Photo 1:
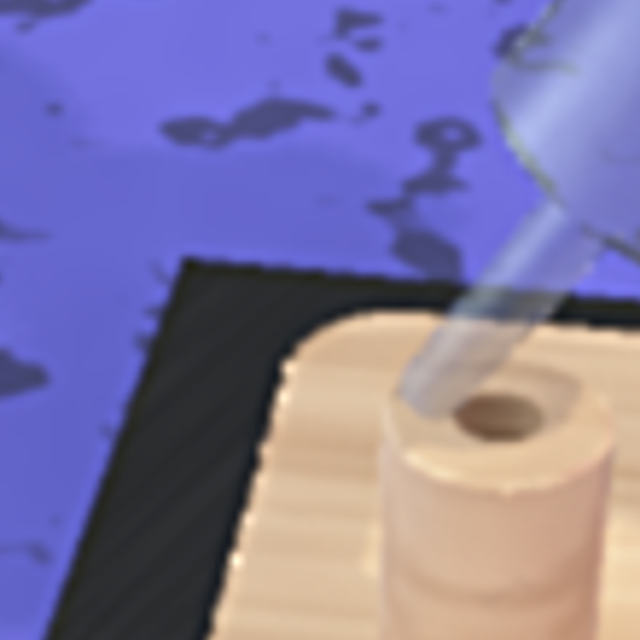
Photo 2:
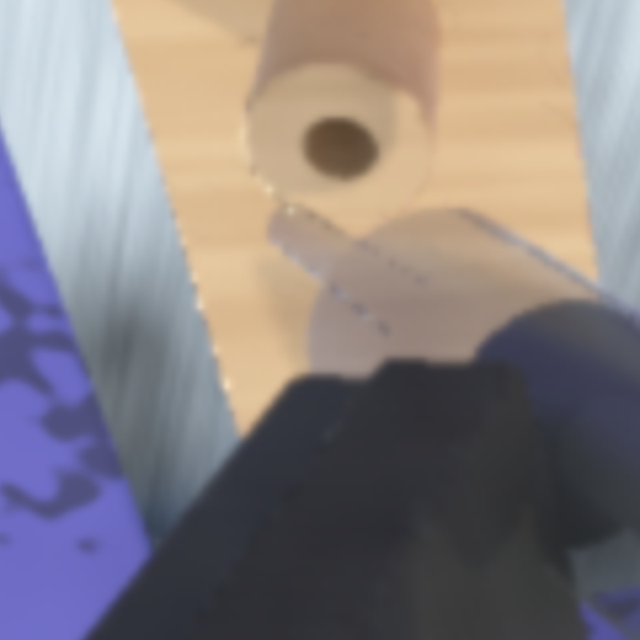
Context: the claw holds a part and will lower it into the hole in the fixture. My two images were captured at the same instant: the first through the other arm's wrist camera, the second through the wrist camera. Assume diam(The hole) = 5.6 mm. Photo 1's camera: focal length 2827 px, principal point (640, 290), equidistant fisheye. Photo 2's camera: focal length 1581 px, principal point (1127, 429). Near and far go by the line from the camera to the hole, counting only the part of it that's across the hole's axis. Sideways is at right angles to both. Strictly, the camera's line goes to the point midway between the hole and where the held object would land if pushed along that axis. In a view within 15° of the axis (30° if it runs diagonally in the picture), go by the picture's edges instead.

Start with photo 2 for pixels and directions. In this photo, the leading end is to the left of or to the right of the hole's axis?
Left

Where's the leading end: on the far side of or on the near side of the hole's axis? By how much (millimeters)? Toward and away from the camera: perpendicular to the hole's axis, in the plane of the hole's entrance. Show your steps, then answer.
Photo 2: leading end at (290, 226), hole at (340, 148)
Photo 1: leading end at (424, 398), hole at (499, 417)
Let g be the gap along the axis, d the offset away from photo 2's camera, and s the offset to the right in photo 2
s ≈ -2.5 mm
In photo 2 it looks 6.8 mm out along the axis: 0.44 g + 0.9 d + 0.02 s = 6.8
In photo 1 it looks 0.8 mm out along the axis: 0.83 g - 0.52 d - 0.21 s = 0.8
Solving: g = 3.9 mm, d = 5.7 mm
=> 5.7 mm to the far side

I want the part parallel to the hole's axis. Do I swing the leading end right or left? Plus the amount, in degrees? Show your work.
Leading end at (290, 226)
30 mm back along its center line: (512, 379)
If it were straight, that would be at (248, 448)
The difference has a component of 248.8 px right
At about 16.37 px/mm, that's 248.8 / 16.37 = 15.2 mm
Its rear end leans asin(15.2 / 30) = 30° that way, so its leading end points left
=> 30 deg right
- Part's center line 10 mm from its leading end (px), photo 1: (523, 283)
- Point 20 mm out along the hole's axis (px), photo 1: (516, 126)
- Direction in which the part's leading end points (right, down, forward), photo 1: [-0.60, 0.67, 0.44]
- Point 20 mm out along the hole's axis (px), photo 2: (321, 274)
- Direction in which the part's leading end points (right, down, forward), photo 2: [-0.77, -0.42, 0.48]
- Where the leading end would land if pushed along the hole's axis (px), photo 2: (295, 203)
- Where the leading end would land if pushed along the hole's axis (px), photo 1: (421, 453)

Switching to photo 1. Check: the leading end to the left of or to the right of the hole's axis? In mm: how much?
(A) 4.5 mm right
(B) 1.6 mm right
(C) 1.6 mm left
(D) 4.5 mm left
D

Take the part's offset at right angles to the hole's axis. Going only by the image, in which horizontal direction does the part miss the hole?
Leftward
